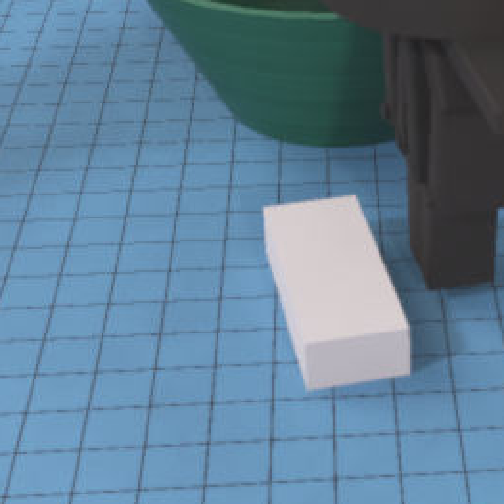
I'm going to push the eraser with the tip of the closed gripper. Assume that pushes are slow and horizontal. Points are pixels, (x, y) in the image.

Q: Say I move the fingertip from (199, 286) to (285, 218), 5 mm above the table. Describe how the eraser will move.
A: It slides, and turns clockwise by about 20° (seen from above).
